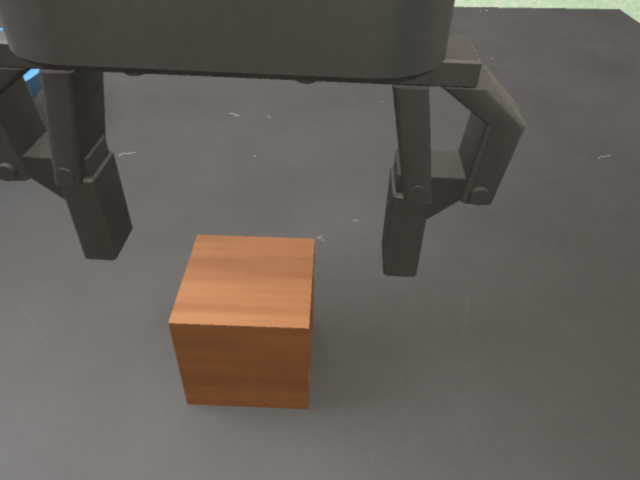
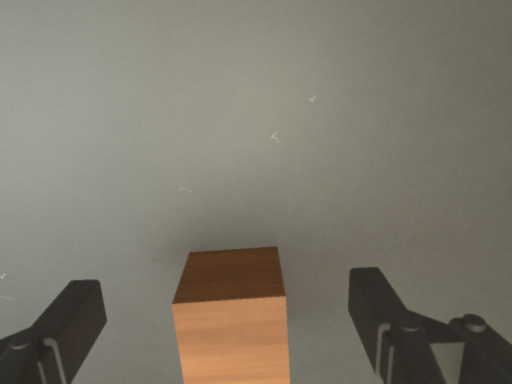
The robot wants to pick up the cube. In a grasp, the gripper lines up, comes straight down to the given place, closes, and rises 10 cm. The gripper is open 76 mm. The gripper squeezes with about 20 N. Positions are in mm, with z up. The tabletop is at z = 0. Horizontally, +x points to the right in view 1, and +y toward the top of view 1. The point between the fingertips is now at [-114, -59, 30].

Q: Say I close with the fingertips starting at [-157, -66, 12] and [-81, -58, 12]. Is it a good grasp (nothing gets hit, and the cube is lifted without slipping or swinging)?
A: Yes.
